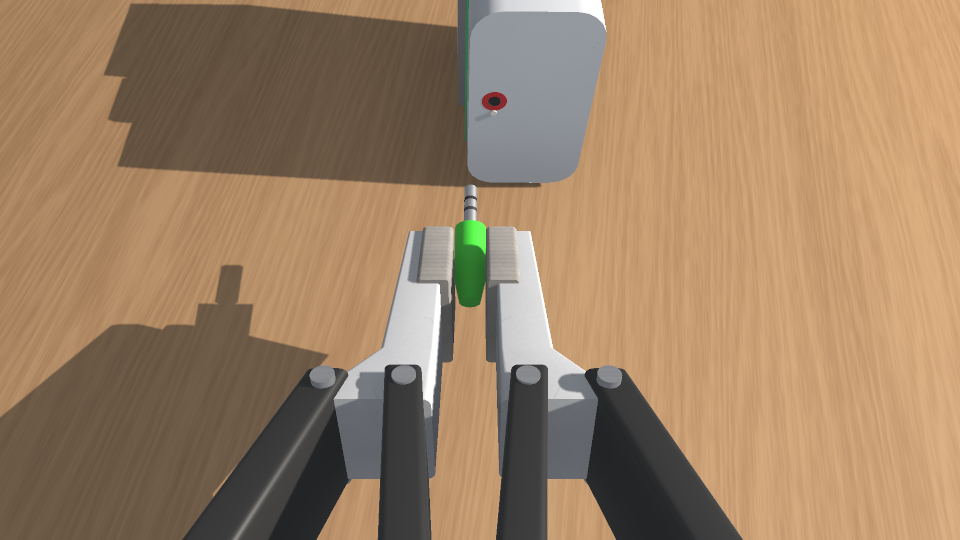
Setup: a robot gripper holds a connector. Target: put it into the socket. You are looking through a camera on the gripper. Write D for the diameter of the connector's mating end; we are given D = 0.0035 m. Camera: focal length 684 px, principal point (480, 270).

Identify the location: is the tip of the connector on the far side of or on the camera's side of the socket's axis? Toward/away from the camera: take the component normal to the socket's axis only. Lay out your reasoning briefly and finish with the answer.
Leading end at (470, 187), socket at (494, 101)
Gap along the axis ≈ 36.6 mm
Pushed straight in, it lands at (468, 93)
Its miss has a component of 8.7 px towards the camera
Scale that way ≈ 2.39 px/mm
Offset = 8.7 / 2.39 = 3.6 mm
So: camera's side
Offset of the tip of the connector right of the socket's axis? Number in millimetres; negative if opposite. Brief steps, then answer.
Leading end at (470, 187), socket at (494, 101)
Gap along the axis ≈ 36.6 mm
Pushed straight in, it lands at (468, 93)
Its miss has a component of 25.1 px left
Scale that way ≈ 3.23 px/mm
Offset = 25.1 / 3.23 = 7.8 mm
So: -7.8
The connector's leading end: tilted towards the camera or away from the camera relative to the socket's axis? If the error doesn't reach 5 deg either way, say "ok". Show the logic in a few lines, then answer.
Leading end at (470, 187)
30 mm back along its center line: (469, 280)
If it were straight, that would be at (472, 279)
The difference has a component of 1.7 px away from the camera
At about 2.01 px/mm, that's 1.7 / 2.01 = 0.8 mm
Its rear end leans asin(0.8 / 30) = 2° that way, so its leading end points towards the camera
So: ok
